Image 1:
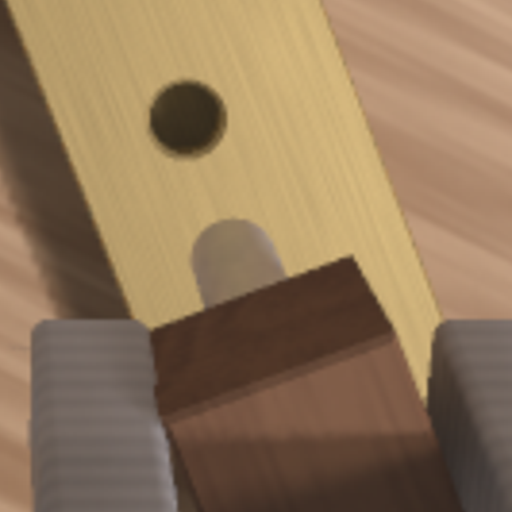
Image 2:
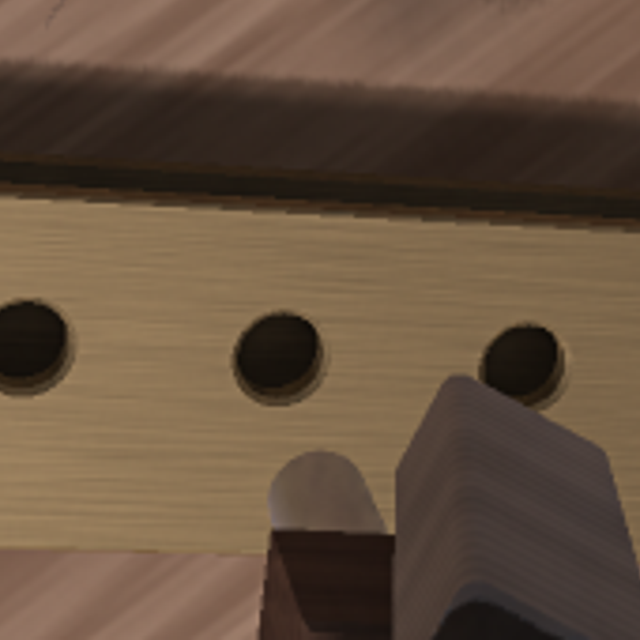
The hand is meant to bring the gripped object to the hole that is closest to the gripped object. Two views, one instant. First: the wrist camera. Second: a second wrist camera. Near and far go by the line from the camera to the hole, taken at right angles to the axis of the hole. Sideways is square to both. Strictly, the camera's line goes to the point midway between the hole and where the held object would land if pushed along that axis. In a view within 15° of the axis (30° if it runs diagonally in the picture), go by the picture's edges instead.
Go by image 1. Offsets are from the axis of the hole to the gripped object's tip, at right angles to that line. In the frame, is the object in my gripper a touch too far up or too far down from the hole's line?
down
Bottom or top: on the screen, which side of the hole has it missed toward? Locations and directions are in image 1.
bottom
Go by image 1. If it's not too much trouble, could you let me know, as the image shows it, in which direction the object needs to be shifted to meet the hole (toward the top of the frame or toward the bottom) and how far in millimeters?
Toward the top of the frame, 4.8 mm
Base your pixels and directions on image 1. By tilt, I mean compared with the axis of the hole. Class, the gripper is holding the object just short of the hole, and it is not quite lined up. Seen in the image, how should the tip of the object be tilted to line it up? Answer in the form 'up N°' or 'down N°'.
down 4°
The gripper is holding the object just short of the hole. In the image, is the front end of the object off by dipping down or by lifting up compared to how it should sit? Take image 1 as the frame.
up
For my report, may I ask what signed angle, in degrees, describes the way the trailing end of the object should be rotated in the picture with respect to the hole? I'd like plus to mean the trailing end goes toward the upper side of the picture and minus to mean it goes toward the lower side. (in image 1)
+4°
